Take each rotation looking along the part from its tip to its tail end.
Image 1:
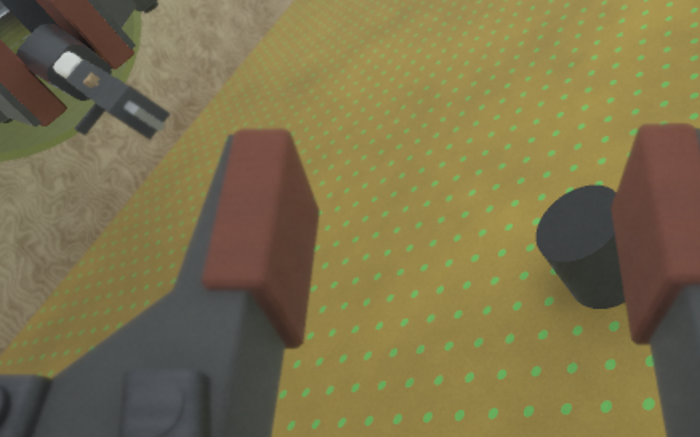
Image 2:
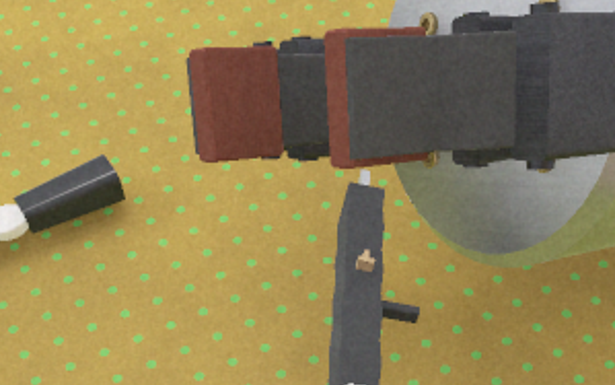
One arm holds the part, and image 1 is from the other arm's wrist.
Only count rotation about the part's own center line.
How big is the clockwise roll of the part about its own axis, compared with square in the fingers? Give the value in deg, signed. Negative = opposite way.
-12
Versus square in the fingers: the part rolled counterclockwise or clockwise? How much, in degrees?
counterclockwise, 12°
